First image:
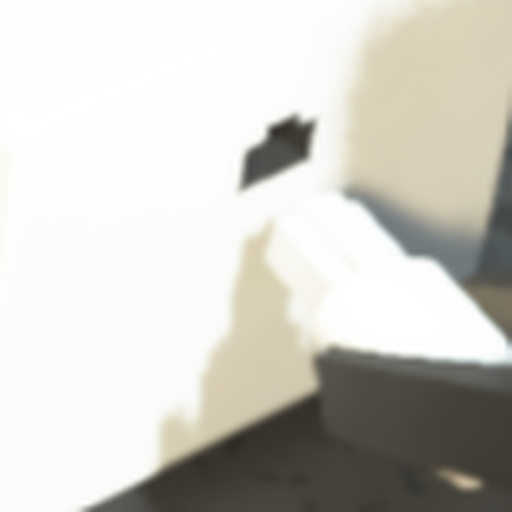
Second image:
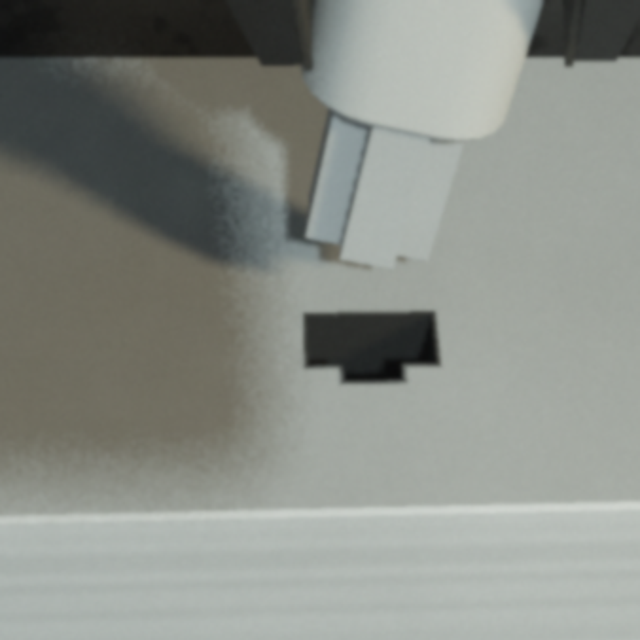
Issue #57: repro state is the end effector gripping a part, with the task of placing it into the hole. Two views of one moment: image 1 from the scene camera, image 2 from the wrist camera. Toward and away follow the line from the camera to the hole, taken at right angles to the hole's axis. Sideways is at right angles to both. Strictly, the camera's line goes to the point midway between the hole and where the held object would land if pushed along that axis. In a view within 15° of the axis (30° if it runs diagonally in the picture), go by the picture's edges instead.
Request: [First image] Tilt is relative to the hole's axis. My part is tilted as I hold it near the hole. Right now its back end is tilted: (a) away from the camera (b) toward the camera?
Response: b
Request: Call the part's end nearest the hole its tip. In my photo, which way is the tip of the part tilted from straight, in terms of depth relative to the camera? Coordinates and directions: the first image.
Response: Away from the camera
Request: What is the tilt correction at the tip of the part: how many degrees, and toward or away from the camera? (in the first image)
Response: 7.8° toward the camera
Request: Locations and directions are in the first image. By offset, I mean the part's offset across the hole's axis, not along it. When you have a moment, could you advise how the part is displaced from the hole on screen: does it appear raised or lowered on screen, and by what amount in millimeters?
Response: Lowered, 5 mm
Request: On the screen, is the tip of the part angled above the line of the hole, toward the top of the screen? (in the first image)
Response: Yes
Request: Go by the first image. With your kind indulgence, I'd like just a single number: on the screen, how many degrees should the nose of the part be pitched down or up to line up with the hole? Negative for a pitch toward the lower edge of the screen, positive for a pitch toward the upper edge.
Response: -8.4°
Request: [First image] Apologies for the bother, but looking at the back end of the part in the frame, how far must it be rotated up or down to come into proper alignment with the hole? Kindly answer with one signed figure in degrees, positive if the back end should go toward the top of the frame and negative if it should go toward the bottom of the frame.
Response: +8.4°
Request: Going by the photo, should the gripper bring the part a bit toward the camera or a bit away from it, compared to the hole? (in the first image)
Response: A bit toward the camera, 5 mm.
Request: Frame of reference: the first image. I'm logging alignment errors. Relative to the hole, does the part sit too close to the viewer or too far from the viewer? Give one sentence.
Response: It sits too far from the viewer.
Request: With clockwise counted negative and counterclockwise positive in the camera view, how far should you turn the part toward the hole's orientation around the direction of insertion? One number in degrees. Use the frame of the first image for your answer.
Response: +3.8°
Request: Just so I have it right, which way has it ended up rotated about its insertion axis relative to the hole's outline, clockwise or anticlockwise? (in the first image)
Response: Clockwise
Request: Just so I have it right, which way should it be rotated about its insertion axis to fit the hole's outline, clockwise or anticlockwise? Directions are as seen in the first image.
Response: Anticlockwise
